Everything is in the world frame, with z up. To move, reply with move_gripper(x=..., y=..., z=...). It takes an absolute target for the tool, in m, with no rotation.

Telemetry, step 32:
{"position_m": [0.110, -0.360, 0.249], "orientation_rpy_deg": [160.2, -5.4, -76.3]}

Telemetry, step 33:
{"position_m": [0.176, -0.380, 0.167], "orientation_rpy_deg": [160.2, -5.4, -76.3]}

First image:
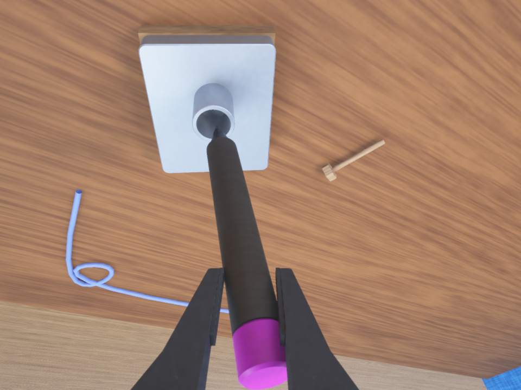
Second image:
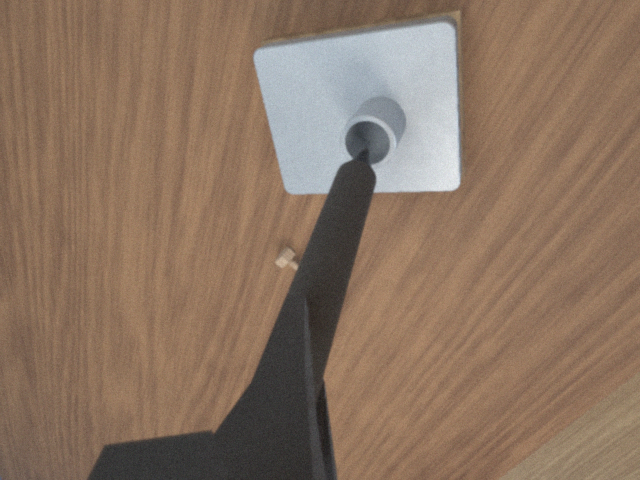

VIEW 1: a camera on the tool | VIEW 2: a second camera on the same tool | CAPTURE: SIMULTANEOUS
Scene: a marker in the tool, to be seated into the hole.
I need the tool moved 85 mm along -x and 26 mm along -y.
move_gripper(x=0.091, y=-0.406, z=0.167)
